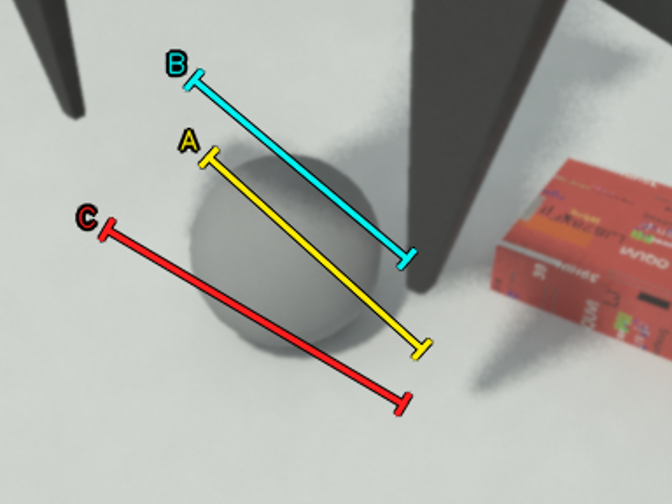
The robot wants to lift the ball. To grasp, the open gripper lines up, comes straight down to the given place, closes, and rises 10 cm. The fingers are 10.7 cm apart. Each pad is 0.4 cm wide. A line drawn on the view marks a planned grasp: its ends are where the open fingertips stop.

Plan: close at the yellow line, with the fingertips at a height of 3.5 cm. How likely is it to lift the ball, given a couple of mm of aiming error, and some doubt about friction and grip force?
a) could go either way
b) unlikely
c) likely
c
